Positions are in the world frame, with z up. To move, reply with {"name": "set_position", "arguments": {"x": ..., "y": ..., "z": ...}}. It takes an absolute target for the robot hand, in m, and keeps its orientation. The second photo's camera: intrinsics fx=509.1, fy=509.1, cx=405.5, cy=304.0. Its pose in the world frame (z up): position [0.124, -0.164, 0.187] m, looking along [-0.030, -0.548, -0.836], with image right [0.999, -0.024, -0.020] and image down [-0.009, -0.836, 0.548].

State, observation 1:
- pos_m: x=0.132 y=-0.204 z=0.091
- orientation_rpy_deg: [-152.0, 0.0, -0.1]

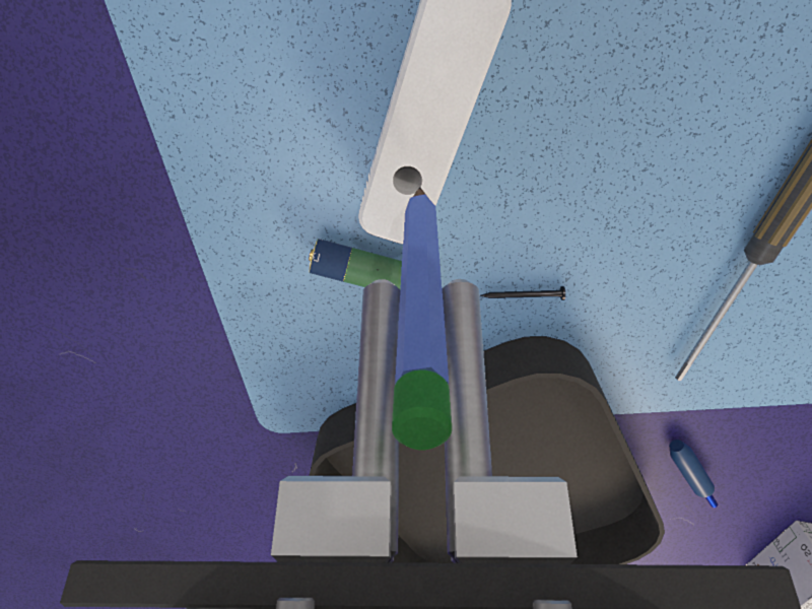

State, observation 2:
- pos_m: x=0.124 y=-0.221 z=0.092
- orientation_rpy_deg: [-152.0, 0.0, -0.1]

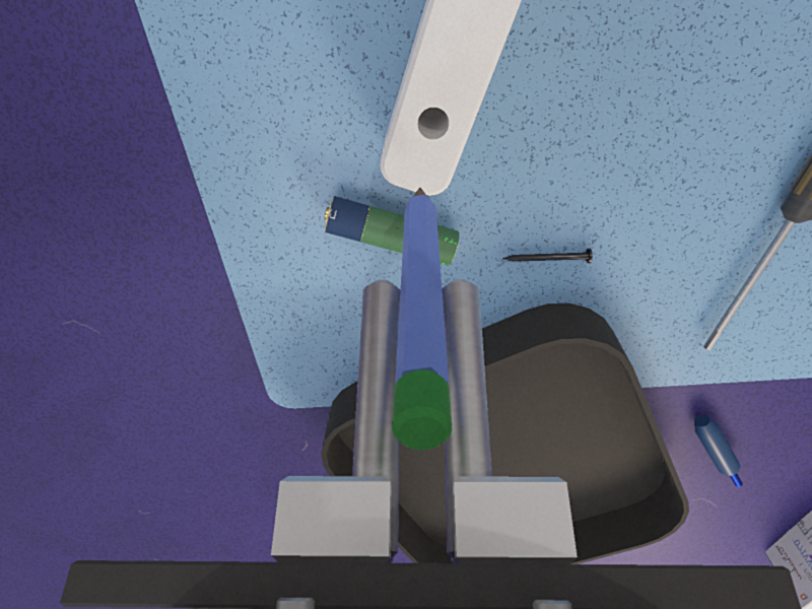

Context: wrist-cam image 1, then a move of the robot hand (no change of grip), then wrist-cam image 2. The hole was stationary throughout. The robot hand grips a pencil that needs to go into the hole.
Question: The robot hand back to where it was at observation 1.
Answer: {"name": "set_position", "arguments": {"x": 0.132, "y": -0.204, "z": 0.091}}
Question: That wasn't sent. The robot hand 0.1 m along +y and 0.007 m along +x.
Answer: {"name": "set_position", "arguments": {"x": 0.131, "y": -0.121, "z": 0.092}}
